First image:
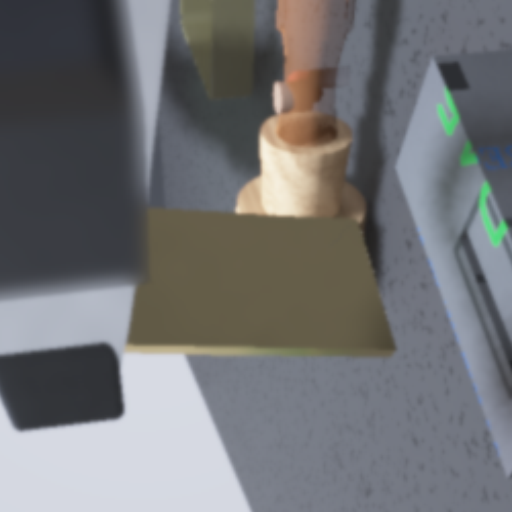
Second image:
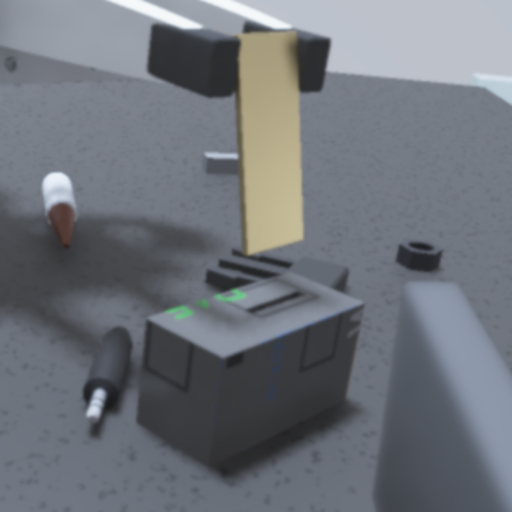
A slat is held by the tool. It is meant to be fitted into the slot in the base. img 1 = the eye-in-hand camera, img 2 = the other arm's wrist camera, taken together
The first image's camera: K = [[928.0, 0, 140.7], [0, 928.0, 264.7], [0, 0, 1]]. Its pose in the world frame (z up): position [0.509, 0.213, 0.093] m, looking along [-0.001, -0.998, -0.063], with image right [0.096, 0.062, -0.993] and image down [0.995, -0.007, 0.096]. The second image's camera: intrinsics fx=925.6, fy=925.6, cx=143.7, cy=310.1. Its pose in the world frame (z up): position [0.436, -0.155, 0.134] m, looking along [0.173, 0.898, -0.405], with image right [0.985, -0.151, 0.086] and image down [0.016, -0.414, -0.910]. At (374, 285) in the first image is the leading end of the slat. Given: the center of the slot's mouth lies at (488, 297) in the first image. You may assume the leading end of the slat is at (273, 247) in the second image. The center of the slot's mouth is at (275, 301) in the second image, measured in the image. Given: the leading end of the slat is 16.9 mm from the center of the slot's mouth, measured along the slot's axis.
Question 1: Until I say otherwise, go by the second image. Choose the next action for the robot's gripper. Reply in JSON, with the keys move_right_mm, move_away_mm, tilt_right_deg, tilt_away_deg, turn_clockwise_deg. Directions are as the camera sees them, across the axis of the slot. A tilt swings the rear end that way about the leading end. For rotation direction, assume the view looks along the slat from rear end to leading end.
{"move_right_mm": 3.0, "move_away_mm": 2.2, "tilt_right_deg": 11, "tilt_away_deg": -8, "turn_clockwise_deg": -1}

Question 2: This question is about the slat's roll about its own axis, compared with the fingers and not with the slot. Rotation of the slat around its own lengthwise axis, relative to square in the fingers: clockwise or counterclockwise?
Counterclockwise
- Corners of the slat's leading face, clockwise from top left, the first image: (357, 219), (398, 350), (391, 357), (352, 227)
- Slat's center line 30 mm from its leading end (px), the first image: (183, 278)
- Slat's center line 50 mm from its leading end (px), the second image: (266, 59)
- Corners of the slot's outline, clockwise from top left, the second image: (243, 309), (298, 290), (306, 294), (252, 313)
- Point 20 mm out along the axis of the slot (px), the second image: (286, 235)
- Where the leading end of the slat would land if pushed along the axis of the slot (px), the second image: (264, 303)
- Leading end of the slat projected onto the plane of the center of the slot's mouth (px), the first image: (482, 274)
